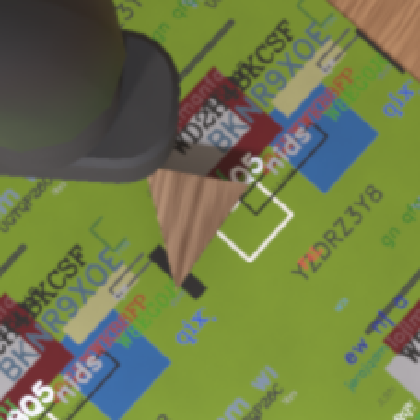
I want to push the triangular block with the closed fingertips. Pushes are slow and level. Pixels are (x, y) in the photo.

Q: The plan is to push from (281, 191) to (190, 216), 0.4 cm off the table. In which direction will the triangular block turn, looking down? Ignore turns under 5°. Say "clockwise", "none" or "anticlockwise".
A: anticlockwise
